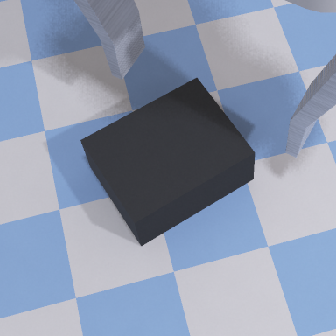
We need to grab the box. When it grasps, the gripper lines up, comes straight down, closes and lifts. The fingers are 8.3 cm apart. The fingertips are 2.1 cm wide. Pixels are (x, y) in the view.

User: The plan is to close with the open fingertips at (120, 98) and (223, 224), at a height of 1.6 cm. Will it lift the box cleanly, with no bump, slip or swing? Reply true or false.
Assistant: true
